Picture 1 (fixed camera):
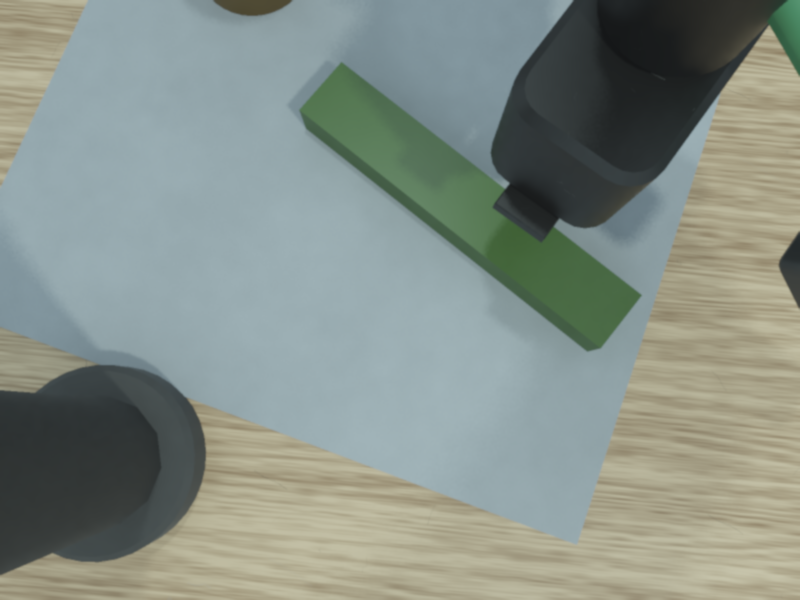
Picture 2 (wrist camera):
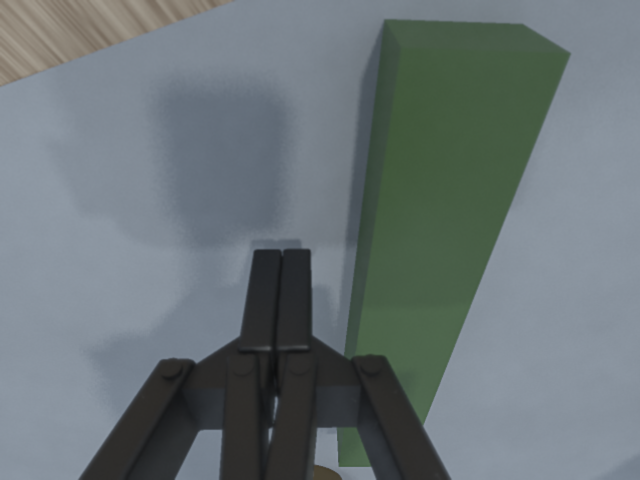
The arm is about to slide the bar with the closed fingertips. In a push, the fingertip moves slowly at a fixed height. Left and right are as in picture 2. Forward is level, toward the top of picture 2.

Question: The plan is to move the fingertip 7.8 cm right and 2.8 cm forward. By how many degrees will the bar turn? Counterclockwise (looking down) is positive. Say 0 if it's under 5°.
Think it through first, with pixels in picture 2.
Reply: The push goes from [284, 274] to [577, 191].
In picture 2, it goes mostly right.
The center of mass is at [399, 320]. Projected to the push's height, it's at [401, 329].
The push's line passes above the center of mass.
Pushing right, above the center of mass, turns it clockwise.
Answer: -32

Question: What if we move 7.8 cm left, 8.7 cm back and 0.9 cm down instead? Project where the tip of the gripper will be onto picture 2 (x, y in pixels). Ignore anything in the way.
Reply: [123, 400]

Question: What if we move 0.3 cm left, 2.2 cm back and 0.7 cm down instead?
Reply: [281, 305]

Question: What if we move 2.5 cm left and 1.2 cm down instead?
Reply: [206, 249]

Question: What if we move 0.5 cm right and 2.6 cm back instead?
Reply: [303, 328]
